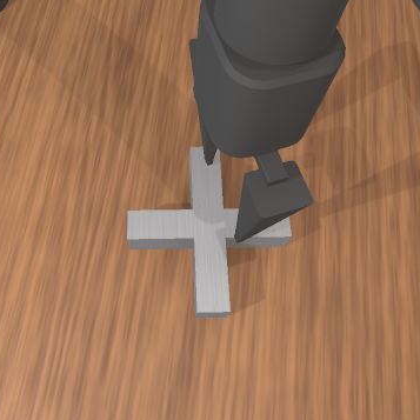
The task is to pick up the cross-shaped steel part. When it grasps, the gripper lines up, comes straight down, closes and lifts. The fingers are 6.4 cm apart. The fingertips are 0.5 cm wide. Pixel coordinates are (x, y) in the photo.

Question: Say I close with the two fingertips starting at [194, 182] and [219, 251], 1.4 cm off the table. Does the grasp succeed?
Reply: No
